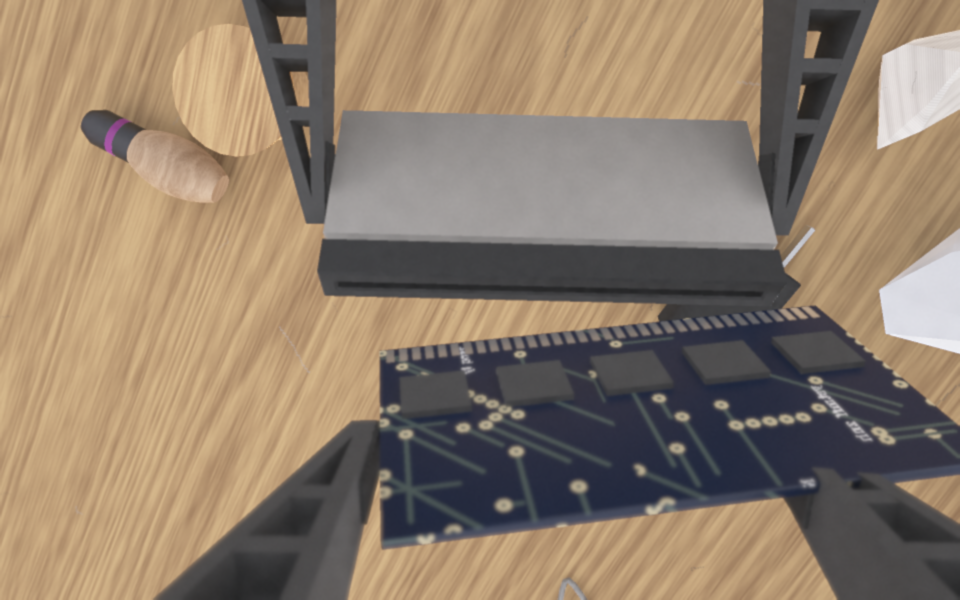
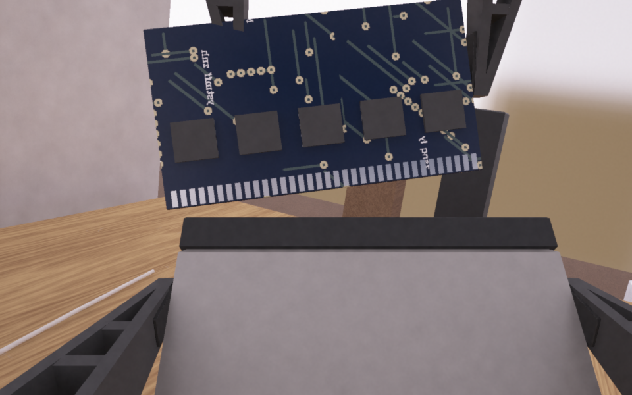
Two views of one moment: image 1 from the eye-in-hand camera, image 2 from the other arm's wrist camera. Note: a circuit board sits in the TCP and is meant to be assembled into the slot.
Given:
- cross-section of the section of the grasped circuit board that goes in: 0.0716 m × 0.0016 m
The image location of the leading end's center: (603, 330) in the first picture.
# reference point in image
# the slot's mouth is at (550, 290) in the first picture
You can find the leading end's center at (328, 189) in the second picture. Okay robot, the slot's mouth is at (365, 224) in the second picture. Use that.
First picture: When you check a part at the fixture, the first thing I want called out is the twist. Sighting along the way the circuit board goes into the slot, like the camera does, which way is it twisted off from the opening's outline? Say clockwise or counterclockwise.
counterclockwise
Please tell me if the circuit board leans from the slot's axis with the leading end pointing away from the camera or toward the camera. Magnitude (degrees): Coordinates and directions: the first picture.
Away, 30 degrees
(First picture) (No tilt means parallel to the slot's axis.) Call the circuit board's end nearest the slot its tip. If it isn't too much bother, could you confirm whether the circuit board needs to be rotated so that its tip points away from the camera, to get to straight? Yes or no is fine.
No
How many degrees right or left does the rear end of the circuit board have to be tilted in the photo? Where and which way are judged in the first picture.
12° left.
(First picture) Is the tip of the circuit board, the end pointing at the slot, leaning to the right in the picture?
No
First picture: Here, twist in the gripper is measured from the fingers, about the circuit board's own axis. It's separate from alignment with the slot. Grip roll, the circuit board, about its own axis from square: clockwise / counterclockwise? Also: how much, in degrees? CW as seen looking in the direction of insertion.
Counterclockwise, 2 degrees
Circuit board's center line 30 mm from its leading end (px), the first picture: (670, 448)
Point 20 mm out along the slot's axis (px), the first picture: (555, 400)
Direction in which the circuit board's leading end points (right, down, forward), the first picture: [-0.13, -0.45, 0.89]
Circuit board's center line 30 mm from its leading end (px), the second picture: (311, 57)
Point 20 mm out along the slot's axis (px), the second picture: (360, 151)
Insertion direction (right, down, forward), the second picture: [0.00, 0.85, -0.52]
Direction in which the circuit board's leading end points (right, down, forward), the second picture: [0.13, 0.99, 0.01]
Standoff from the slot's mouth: 8.2 mm
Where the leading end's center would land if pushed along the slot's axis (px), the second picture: (328, 221)
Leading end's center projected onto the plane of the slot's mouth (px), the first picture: (599, 287)
